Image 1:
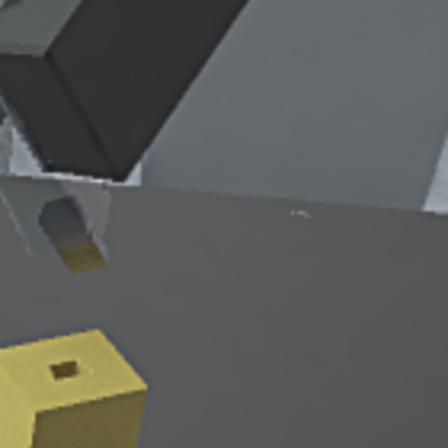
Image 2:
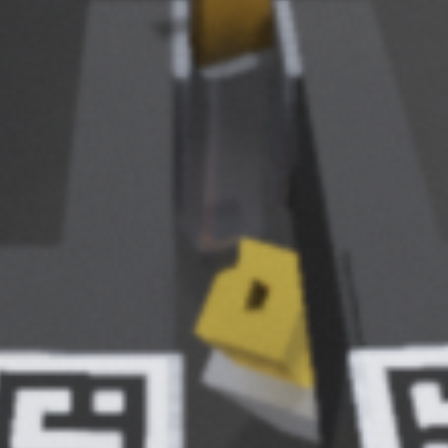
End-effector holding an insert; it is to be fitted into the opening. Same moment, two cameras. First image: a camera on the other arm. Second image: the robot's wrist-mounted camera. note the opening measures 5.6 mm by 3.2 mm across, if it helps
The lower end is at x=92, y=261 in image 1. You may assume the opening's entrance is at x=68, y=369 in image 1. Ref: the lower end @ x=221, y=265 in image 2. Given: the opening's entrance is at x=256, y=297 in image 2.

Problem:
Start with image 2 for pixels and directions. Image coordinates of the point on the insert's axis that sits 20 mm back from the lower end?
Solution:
x=226, y=157
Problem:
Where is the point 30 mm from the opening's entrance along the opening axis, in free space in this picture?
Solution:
x=213, y=246
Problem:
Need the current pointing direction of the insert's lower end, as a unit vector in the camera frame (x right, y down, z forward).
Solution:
[0.00, 0.87, 0.50]
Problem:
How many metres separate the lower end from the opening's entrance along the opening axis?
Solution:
0.0186 m
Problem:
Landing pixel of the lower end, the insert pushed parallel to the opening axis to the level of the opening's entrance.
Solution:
x=247, y=294
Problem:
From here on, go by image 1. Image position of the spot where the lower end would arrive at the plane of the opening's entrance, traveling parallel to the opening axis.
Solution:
x=73, y=375
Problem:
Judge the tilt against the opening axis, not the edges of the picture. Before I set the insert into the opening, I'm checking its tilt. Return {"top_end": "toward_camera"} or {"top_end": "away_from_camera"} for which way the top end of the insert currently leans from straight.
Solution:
{"top_end": "toward_camera"}
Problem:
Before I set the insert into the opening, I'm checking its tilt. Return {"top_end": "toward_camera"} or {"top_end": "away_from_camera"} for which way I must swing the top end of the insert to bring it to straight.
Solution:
{"top_end": "away_from_camera"}
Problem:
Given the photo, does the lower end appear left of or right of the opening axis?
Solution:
Right
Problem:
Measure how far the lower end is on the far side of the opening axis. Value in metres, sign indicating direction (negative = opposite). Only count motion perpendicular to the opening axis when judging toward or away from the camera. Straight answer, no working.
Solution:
-0.0013
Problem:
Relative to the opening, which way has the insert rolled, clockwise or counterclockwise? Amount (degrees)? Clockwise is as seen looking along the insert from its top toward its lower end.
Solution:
Unclear from this view: probably between 42° clockwise and 11° clockwise. A closer look or another angle would help.
